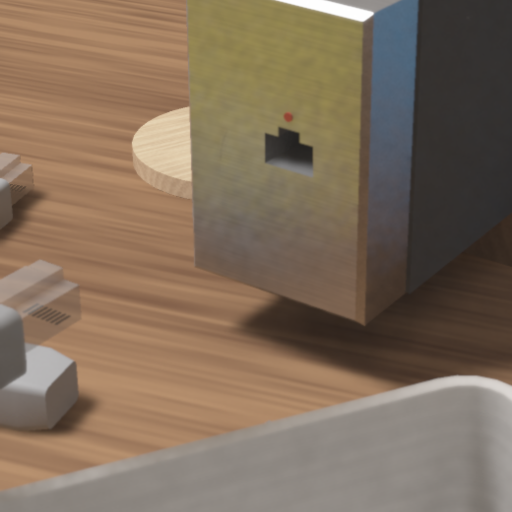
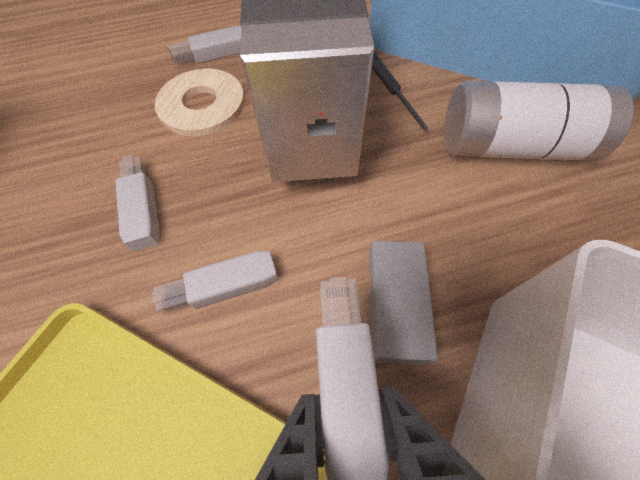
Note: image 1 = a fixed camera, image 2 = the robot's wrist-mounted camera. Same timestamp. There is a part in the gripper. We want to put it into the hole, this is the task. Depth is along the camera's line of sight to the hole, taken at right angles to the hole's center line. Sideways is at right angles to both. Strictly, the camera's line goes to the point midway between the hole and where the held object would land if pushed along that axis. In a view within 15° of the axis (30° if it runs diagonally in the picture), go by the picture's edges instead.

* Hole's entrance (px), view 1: [288, 154]
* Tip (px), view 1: [54, 291]
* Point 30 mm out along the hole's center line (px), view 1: [197, 208]
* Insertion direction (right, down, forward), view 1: [0.48, -0.38, 0.79]
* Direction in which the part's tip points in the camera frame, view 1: [0.48, -0.38, 0.79]
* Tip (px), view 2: [337, 282]
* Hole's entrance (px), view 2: [321, 129]
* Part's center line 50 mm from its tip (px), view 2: [355, 463]
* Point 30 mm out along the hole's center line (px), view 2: [327, 187]
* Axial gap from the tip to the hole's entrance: 68.5 mm
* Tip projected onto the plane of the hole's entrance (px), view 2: [321, 129]
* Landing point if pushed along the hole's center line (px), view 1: [288, 155]
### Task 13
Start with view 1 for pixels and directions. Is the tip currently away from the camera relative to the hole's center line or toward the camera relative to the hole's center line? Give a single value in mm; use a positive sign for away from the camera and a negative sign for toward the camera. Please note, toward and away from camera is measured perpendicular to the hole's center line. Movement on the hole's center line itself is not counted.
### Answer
0.0
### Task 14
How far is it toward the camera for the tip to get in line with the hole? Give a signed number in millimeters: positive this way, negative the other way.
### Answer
0.0
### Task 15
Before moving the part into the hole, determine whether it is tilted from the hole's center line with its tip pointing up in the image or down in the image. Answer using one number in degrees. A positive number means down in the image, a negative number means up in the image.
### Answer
0
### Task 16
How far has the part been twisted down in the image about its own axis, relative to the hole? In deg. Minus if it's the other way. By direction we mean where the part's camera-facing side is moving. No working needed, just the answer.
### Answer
0
